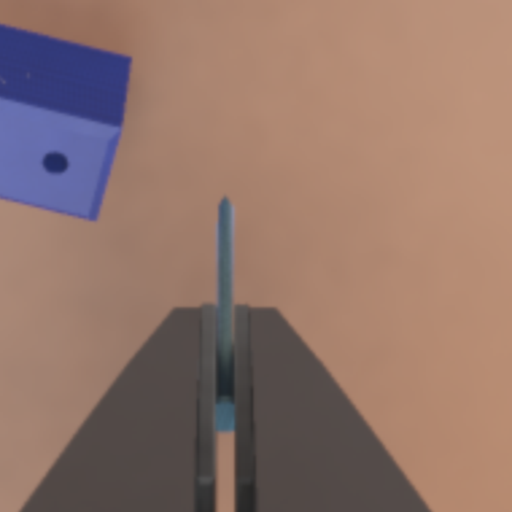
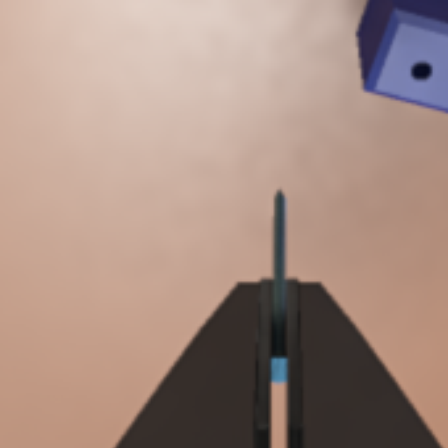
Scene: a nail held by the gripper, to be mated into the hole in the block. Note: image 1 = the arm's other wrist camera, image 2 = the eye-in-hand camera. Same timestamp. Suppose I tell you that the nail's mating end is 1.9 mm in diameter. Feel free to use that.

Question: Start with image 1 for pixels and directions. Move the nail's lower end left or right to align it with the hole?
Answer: left

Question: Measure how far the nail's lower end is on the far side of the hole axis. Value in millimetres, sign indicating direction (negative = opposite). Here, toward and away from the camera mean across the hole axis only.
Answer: -12.4

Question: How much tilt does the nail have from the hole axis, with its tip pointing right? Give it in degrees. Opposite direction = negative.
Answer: +1

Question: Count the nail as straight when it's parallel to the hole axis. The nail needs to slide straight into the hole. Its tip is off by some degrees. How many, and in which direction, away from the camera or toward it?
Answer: 2 degrees, toward the camera.

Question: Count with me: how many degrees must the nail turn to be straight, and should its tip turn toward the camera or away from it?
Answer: 2 degrees, away from the camera.
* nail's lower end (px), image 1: (225, 195)
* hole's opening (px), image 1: (55, 163)
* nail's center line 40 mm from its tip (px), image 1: (225, 405)
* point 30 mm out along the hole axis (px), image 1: (30, 276)
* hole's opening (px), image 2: (421, 71)
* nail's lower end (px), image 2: (279, 189)
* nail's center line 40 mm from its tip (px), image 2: (278, 360)
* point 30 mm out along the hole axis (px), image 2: (443, 160)
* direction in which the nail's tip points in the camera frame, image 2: [-0.03, -0.46, 0.89]
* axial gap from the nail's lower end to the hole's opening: 24.8 mm
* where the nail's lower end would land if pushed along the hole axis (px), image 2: (281, 114)
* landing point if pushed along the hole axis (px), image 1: (223, 108)

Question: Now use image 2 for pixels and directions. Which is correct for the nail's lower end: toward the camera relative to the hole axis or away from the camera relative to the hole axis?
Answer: away

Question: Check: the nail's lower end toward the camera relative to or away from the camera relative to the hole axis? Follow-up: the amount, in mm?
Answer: away, 5.9 mm
